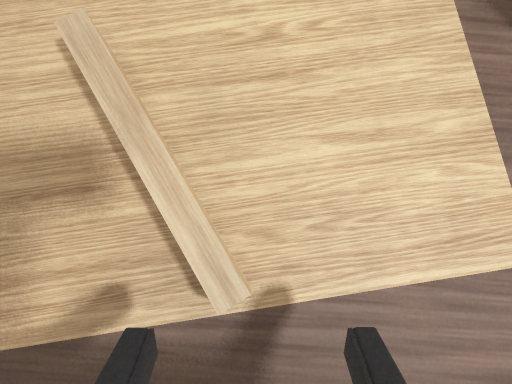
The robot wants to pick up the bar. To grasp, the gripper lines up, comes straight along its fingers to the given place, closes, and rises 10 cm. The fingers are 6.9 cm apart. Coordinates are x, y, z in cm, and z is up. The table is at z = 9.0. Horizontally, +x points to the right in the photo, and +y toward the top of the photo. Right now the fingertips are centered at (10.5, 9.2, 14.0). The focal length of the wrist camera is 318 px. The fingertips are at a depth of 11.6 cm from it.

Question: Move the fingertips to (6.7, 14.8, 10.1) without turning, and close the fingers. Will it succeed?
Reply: Yes.

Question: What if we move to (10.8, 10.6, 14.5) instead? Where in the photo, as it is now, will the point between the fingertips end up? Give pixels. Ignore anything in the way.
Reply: (262, 303)

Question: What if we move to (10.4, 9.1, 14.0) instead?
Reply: (249, 344)

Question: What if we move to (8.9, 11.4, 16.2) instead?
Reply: (199, 283)
